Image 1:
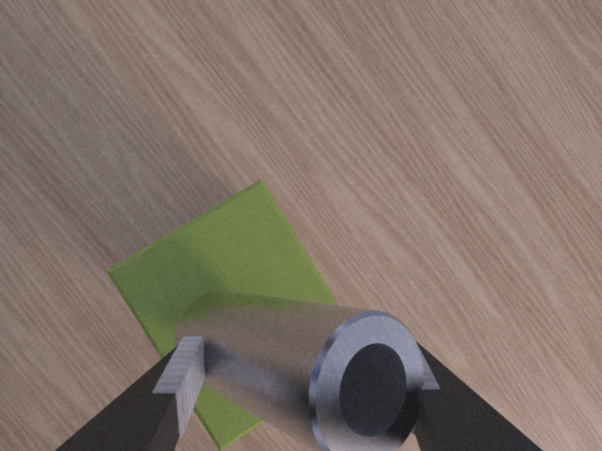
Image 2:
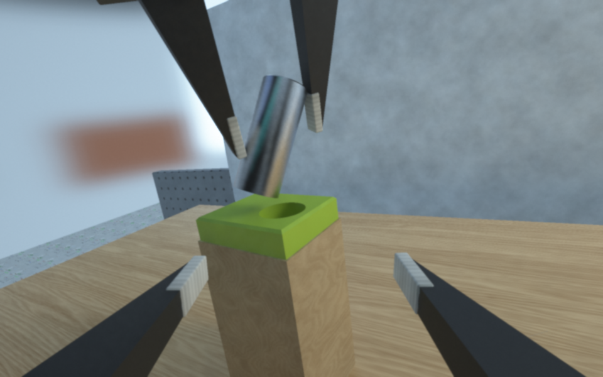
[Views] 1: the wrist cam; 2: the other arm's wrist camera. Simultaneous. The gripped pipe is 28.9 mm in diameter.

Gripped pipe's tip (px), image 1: (220, 336)
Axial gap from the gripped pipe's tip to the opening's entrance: 12.8 mm
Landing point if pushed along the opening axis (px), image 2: (259, 211)
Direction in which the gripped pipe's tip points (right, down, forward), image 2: [-0.27, 0.96, 0.03]
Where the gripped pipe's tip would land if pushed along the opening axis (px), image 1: (221, 329)
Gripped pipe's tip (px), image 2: (256, 191)
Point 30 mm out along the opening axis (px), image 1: (263, 381)
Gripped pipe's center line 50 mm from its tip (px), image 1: (314, 369)
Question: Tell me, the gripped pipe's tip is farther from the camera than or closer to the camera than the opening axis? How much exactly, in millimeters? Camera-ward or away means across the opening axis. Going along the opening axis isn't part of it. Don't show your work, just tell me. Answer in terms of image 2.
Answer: Farther, 5.5 mm
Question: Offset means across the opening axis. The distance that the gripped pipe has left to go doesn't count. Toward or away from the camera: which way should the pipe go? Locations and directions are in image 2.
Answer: Toward the camera
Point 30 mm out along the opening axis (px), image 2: (275, 162)
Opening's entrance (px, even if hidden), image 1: (257, 355)
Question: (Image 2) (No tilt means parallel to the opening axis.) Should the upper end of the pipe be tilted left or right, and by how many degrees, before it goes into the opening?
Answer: Left, 24.5 degrees
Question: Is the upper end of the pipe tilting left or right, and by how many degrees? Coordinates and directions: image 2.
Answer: Right, 24.5 degrees
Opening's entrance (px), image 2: (282, 209)
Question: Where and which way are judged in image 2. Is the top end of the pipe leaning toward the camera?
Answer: No
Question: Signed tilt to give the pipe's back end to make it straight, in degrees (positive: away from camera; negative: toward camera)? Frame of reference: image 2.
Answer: -9.0°
